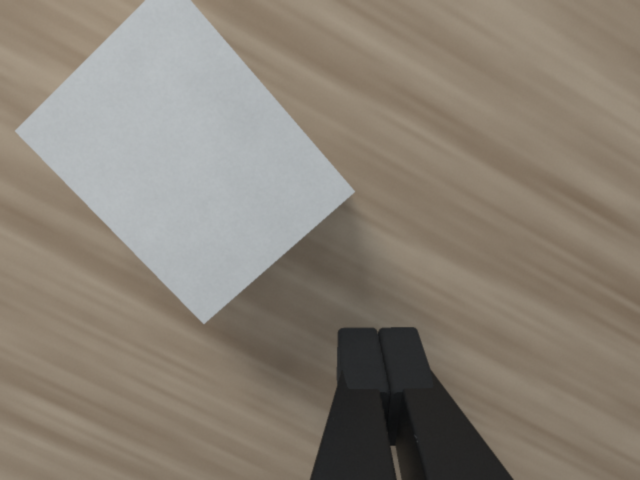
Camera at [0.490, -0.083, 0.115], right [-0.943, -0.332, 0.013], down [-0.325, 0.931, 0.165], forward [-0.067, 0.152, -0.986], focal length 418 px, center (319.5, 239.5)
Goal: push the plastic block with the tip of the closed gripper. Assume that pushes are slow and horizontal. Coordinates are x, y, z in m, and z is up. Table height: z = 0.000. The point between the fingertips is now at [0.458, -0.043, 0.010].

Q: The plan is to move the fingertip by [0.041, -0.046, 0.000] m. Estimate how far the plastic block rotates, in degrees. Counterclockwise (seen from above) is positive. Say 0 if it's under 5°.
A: 37

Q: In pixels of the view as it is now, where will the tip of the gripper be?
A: [287, 135]

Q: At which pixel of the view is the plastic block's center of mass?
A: [207, 163]

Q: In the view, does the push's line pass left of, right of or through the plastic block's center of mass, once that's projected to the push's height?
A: Right of it

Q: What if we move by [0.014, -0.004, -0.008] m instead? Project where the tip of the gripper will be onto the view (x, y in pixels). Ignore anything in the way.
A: [329, 313]

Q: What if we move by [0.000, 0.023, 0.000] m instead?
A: [346, 427]
